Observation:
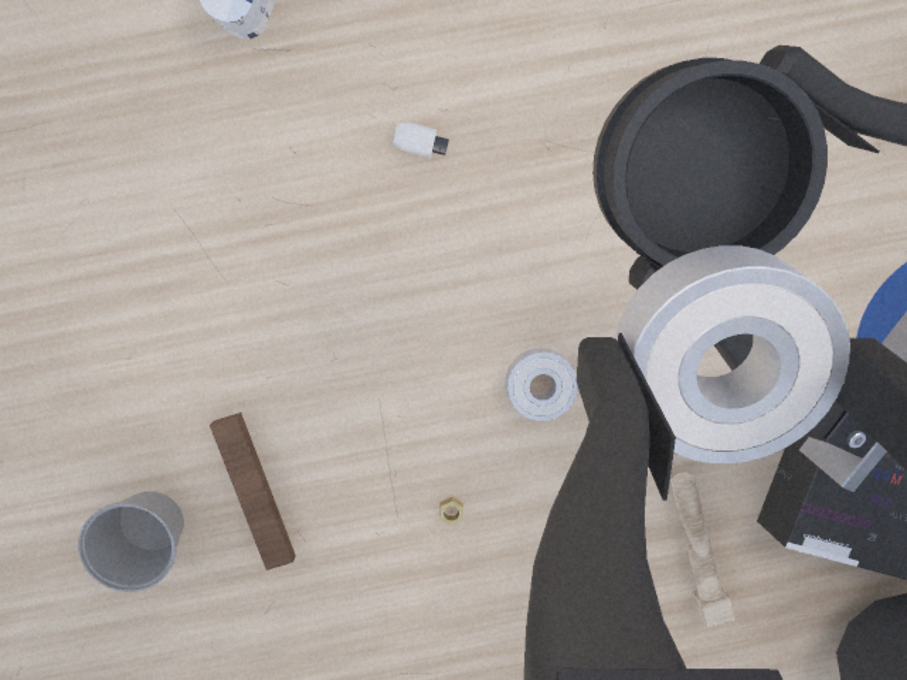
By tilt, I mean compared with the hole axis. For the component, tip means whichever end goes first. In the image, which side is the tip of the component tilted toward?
Left

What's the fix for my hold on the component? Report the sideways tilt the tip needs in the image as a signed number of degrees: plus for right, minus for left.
2°

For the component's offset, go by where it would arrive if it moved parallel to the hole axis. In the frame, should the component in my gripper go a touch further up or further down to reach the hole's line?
up

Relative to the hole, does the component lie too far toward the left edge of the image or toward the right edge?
It lies too far toward the left edge.

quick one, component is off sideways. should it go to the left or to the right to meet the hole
to the right

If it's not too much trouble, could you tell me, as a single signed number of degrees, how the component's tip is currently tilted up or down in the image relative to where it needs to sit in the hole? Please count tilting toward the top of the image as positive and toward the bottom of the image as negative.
+5°

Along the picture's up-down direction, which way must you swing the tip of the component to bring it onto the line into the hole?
Downward

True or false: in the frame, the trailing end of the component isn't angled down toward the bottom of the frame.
False
